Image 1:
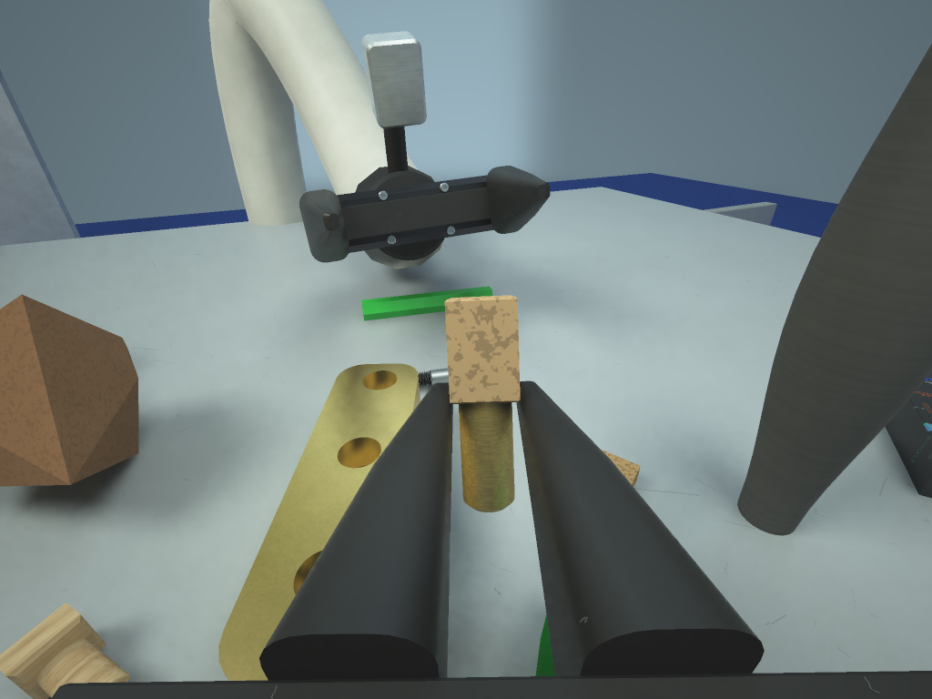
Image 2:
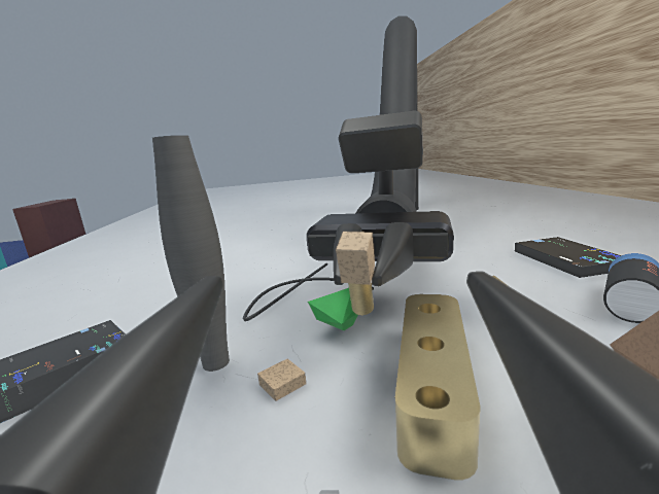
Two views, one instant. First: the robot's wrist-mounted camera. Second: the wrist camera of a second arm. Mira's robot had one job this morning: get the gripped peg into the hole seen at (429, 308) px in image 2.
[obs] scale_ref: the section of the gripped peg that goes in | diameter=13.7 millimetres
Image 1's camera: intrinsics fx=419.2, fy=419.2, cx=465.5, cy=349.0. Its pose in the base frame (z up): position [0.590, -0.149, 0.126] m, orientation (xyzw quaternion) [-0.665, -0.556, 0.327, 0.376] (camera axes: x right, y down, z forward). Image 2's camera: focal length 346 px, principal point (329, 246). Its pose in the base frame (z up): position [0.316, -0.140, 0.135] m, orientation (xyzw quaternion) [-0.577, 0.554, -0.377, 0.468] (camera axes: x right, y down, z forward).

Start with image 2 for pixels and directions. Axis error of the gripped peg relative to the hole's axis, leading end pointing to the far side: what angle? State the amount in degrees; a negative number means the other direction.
22
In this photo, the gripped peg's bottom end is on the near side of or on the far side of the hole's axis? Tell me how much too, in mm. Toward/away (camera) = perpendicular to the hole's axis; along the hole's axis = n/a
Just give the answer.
Near side, 12.0 mm
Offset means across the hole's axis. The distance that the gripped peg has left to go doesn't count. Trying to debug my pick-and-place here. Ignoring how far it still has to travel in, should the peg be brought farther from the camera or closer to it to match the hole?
Farther
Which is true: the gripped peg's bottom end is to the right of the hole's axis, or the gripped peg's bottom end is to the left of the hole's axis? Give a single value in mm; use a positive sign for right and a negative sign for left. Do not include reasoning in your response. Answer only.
-41.7
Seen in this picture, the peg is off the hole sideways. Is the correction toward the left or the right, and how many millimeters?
Toward the right, 41.7 mm
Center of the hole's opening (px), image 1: (324, 575)
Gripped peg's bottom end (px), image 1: (489, 501)
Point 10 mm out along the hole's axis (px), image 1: (316, 549)
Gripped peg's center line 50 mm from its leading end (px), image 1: (481, 313)
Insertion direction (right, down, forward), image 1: [0.02, 0.86, 0.50]
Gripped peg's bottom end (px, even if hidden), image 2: (363, 308)
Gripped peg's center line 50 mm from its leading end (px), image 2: (354, 246)
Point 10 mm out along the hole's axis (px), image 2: (429, 294)
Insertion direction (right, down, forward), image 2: [0.08, 0.96, 0.28]
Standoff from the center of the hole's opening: 5.9 mm
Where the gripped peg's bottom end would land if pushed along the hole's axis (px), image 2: (363, 316)
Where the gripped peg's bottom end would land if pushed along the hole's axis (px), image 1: (488, 516)
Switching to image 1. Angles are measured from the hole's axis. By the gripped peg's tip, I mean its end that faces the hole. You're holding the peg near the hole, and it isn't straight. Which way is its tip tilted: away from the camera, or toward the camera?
toward
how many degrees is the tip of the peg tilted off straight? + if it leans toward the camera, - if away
+21°
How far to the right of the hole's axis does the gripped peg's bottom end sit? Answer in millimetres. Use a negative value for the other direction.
42.9
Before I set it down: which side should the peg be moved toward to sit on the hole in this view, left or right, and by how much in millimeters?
Left, 42.9 millimeters
